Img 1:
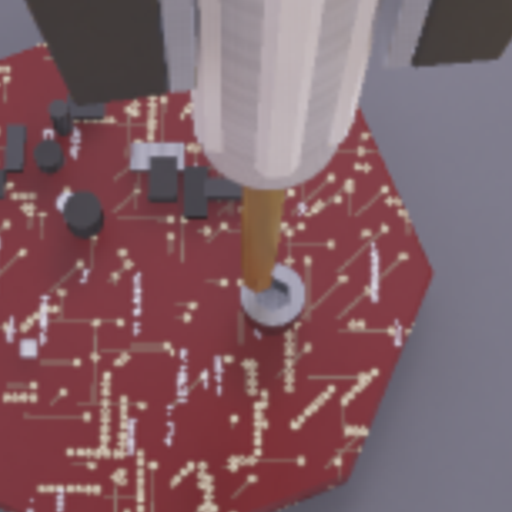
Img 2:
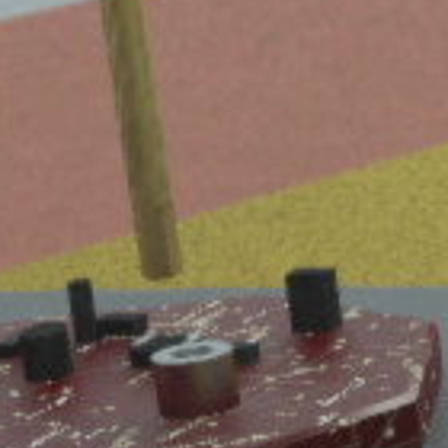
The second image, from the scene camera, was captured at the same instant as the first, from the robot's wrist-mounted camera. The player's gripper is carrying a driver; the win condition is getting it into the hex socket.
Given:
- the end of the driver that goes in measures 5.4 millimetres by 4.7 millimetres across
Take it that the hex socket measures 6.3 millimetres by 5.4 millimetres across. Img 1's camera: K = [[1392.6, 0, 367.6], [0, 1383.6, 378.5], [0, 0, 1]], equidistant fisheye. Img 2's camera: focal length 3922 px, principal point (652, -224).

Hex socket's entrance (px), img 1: (273, 294)
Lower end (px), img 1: (257, 278)
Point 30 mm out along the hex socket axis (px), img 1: (278, 240)
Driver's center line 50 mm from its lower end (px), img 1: (264, 184)
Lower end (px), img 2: (163, 276)
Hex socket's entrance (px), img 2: (192, 352)
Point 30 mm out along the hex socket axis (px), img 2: (162, 126)
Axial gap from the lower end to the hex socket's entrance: 10 mm
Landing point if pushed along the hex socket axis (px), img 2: (173, 352)
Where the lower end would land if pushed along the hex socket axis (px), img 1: (256, 294)

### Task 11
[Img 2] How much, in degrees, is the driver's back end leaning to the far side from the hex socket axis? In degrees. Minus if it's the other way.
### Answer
-2

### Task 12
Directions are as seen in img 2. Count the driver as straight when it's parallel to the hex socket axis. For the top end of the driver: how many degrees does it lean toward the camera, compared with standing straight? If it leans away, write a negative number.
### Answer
+2°

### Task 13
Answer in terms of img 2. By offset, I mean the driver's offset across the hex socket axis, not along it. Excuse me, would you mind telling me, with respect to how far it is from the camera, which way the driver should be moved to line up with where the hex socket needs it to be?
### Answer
Nearer the camera

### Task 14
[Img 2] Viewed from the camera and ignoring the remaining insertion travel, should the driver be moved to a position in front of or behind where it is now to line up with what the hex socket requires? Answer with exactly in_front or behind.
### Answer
in_front

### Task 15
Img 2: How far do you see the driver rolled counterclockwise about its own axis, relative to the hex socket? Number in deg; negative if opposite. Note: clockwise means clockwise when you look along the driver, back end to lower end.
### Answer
-2
